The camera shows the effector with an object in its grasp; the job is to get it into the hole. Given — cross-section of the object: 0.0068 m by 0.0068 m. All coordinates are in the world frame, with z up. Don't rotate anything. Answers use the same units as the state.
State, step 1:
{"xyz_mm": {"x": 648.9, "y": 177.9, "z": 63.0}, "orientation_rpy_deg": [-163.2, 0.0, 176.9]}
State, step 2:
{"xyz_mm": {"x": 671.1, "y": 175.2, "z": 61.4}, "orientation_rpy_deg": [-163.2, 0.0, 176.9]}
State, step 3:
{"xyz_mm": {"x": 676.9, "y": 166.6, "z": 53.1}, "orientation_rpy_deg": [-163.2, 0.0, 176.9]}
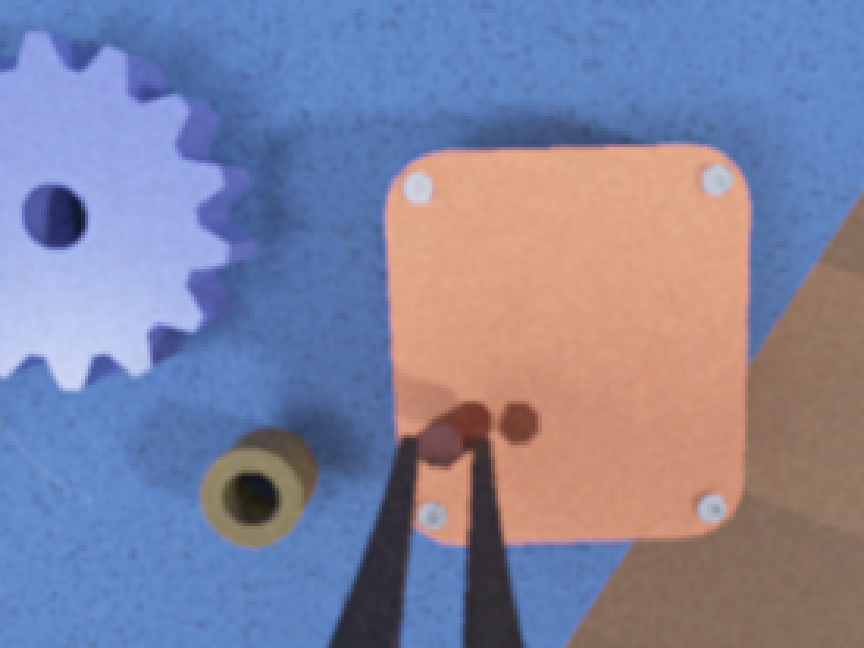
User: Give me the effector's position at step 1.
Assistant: {"x": 648.9, "y": 177.9, "z": 63.0}
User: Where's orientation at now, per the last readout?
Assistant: [-163.2, 0.0, 176.9]
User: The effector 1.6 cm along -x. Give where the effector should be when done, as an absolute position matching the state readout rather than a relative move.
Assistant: {"x": 660.9, "y": 166.6, "z": 53.1}
